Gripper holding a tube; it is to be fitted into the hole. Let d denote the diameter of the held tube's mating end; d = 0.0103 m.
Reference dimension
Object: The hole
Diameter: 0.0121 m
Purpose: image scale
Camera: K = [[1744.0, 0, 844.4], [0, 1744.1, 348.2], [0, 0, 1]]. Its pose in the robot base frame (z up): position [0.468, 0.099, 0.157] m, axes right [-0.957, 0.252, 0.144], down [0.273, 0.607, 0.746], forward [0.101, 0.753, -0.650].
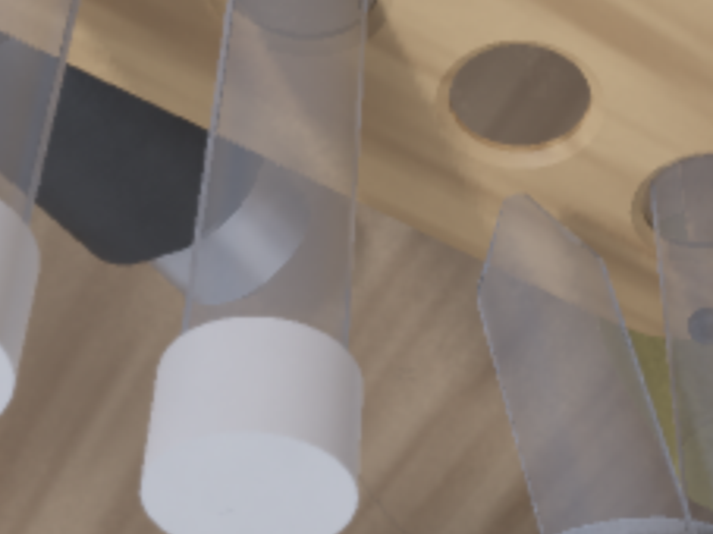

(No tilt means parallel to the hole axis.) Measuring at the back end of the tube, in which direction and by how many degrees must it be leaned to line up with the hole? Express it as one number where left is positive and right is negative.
+11°
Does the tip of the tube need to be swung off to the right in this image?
Yes.
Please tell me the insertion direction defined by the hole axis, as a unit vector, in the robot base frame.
[0.00, 0.00, -1.00]
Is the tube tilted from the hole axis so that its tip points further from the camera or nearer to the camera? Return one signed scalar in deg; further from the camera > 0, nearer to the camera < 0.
-1
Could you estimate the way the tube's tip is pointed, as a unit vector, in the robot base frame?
[0.17, -0.09, -0.98]
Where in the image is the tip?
[517, 204]
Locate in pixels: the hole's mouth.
[520, 106]
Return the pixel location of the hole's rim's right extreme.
[592, 106]
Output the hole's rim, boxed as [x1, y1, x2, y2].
[448, 50, 592, 159]
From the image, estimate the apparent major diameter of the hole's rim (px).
143 px
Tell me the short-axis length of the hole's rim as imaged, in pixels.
108 px
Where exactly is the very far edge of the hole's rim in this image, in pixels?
[522, 159]
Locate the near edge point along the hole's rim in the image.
[519, 50]
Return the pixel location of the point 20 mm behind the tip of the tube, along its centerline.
[574, 390]
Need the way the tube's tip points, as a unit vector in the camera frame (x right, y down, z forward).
[-0.32, -0.74, 0.59]
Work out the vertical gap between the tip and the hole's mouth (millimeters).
12 mm
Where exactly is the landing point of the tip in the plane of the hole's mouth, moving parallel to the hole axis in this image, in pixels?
[514, 108]
